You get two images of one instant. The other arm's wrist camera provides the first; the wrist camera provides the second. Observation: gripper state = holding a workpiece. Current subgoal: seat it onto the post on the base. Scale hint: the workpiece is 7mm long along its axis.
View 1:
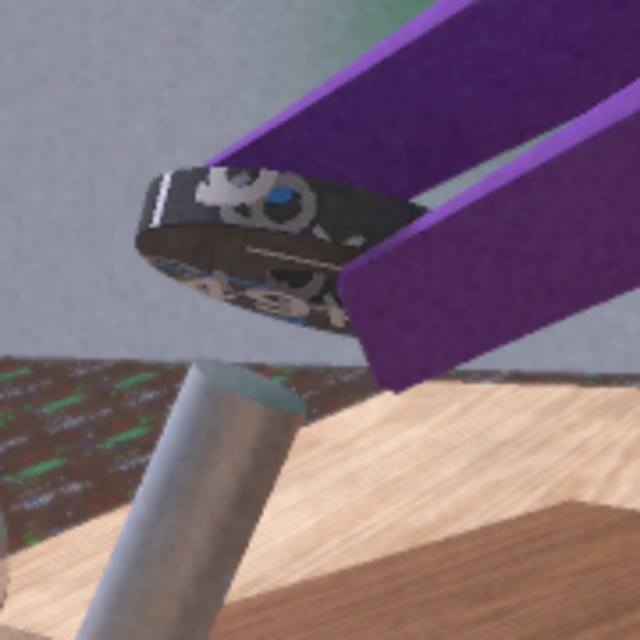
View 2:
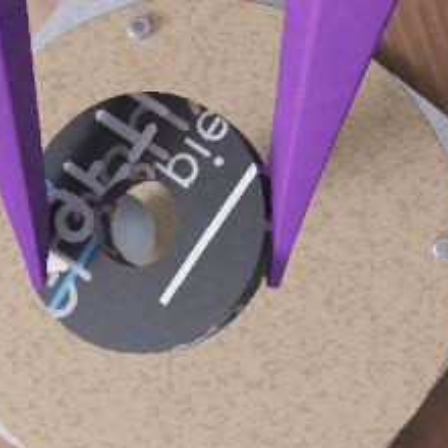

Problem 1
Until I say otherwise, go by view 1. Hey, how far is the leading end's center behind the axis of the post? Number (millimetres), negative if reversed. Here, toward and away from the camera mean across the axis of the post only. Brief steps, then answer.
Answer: Leading end at (325, 290), post at (251, 385)
Gap along the axis ≈ 16.0 mm
Pushed straight on, it lands at (274, 407)
Its miss has a component of 11.1 px toward the viewer
Scale that way ≈ 1.75 px/mm
Offset = 11.1 / 1.75 = 6.3 mm
=> -6.3
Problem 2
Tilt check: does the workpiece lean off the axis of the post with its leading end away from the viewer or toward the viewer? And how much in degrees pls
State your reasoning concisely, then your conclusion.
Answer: If it were straight, the workpiece would be seen about 81° from end-on
It's seen about 103° from end-on
Its rear end leans 103 - 81 = 22° away from the viewer, so its leading end points toward the viewer
=> 22° toward
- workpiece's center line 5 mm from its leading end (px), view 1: (334, 252)
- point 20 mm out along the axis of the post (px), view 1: (312, 242)
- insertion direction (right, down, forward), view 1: [-0.40, 0.90, 0.16]
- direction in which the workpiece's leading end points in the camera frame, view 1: [-0.22, 0.95, -0.22]
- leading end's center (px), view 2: (152, 224)
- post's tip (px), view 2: (115, 230)
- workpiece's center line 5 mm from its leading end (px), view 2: (140, 222)
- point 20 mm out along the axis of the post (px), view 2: (110, 224)
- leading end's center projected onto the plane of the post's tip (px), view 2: (152, 229)
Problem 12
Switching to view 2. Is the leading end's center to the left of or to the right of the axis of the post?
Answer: right
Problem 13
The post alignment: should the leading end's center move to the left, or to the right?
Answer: left
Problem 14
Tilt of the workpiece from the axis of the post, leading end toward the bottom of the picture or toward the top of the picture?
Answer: down
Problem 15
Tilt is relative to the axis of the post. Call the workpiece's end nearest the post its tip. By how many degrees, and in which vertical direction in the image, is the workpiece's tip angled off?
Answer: 2° down
